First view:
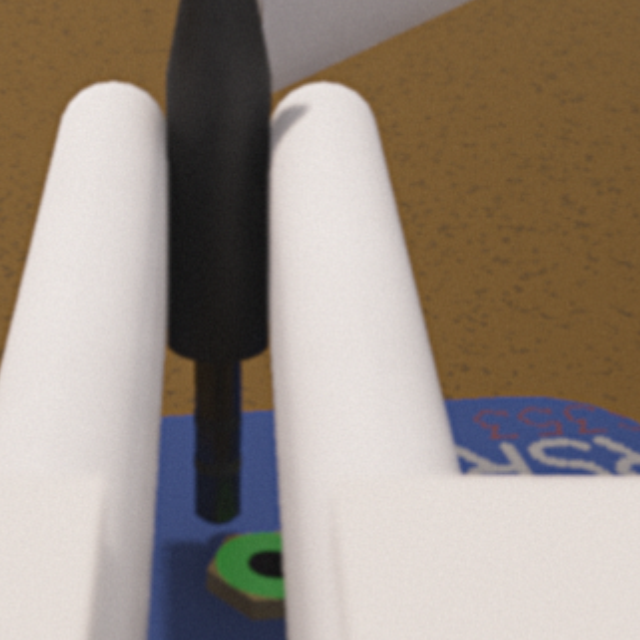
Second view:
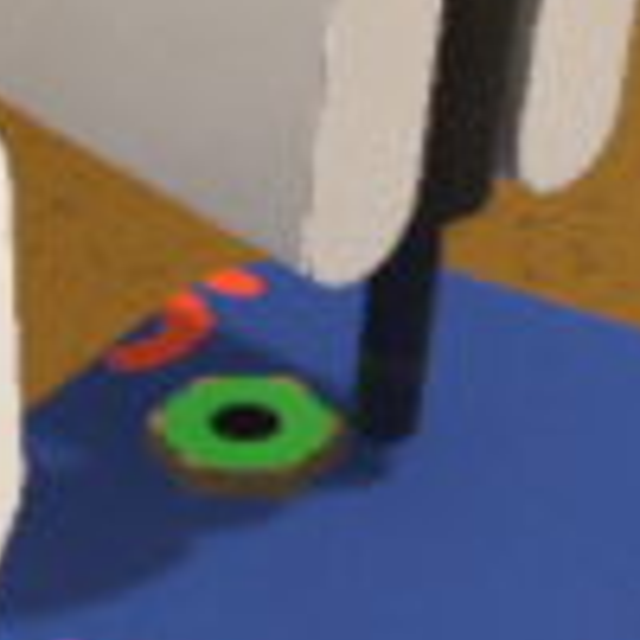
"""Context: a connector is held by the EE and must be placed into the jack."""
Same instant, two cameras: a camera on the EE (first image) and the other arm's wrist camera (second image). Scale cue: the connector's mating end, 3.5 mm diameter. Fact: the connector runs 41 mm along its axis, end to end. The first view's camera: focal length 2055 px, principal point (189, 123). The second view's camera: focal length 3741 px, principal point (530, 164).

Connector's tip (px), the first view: (217, 517)
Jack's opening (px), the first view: (273, 564)
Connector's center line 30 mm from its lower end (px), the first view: (218, 131)
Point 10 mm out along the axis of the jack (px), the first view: (282, 442)
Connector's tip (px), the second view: (382, 430)
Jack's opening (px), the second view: (244, 422)
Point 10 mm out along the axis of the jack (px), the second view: (247, 248)
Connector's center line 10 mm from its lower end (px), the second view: (405, 257)
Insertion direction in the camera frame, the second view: [-0.05, 0.88, 0.48]
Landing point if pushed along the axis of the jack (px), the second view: (382, 435)
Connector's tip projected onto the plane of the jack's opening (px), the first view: (217, 519)
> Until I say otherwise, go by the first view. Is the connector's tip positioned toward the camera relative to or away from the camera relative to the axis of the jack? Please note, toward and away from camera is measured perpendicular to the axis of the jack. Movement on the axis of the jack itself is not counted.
Away
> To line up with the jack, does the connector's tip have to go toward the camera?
Yes
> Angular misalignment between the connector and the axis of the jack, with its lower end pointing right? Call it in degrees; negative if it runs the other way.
3
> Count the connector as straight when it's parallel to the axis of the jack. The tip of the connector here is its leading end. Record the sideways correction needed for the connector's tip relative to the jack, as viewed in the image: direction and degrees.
Left, 3°
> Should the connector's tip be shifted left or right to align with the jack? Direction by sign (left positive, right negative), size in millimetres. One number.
-4
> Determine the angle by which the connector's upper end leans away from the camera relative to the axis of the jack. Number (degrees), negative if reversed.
3
